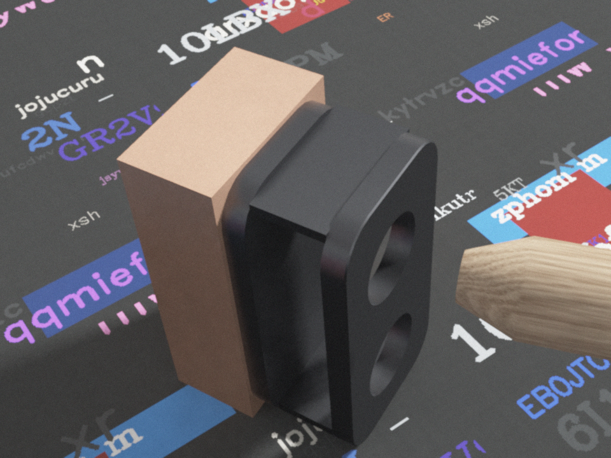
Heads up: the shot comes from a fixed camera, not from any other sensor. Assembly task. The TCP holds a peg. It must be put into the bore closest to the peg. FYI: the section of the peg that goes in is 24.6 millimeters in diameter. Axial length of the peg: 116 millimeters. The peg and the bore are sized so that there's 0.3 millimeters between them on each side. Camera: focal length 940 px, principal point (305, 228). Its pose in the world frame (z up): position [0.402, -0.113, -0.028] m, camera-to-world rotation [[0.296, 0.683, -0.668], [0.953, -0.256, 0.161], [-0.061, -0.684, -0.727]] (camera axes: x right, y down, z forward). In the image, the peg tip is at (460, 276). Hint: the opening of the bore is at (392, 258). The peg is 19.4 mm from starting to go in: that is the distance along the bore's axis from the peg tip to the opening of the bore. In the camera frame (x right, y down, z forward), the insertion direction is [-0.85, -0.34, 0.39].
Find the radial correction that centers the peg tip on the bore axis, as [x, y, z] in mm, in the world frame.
[-1.9, 2.1, -7.0]
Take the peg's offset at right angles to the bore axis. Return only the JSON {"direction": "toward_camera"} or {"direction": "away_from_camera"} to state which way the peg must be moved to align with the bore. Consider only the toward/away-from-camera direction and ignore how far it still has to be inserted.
{"direction": "away_from_camera"}
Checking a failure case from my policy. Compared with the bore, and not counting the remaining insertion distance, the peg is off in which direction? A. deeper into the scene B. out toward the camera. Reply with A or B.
B
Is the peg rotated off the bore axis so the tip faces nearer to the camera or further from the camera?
Nearer
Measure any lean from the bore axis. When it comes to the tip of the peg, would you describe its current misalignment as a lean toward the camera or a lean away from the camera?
Toward
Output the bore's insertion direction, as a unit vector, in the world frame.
[-0.75, -0.66, 0.00]
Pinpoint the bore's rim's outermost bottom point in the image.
(373, 305)
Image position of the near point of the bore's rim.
(377, 252)
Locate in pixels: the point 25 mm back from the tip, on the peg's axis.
(570, 297)
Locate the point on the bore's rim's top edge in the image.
(410, 211)
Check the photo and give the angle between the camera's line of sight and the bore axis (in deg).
72°
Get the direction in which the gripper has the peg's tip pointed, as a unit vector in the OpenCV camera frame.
[-0.95, -0.18, 0.25]
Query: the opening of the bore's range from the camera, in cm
23.5 cm
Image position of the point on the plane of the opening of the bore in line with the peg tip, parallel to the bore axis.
(387, 247)
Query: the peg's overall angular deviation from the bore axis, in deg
14°
